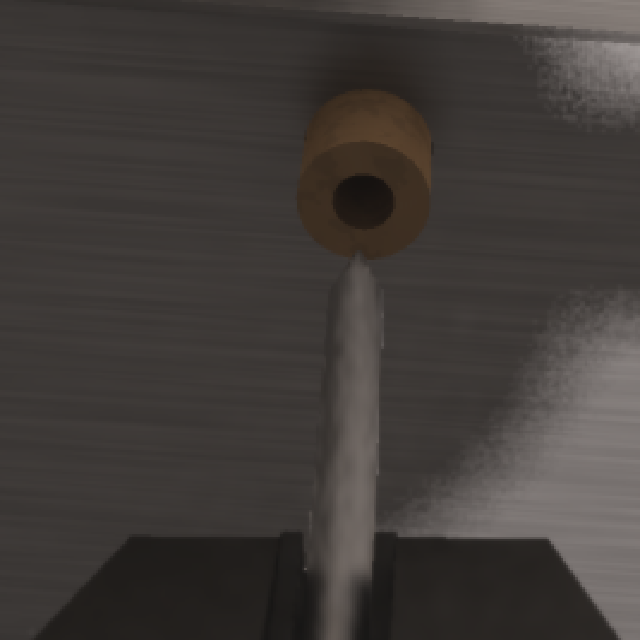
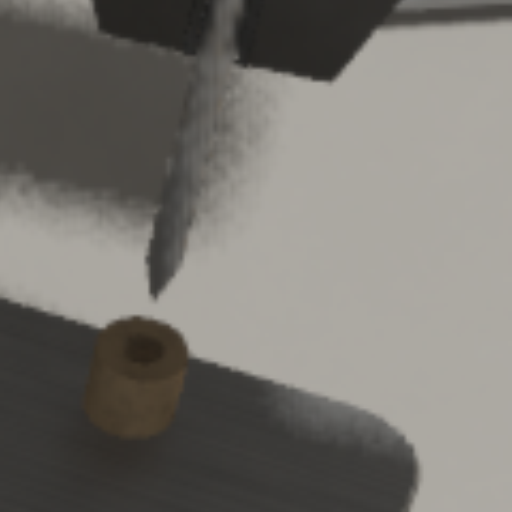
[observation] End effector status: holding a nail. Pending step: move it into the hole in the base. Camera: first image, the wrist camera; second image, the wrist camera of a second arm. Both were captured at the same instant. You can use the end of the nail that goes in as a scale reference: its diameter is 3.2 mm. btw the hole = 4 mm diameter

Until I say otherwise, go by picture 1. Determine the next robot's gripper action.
It's lined up and straight, so guide it straight in.
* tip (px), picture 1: [358, 253]
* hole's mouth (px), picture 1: [363, 201]
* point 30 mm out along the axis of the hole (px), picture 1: [337, 493]
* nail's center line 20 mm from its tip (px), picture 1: [346, 458]
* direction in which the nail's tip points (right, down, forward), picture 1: [0.03, -0.60, 0.80]
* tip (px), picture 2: [153, 299]
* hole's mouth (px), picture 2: [142, 348]
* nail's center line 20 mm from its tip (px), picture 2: [196, 132]
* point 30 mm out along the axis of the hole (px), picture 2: [202, 93]
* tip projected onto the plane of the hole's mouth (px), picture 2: [142, 349]
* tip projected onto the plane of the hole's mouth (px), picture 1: [363, 203]
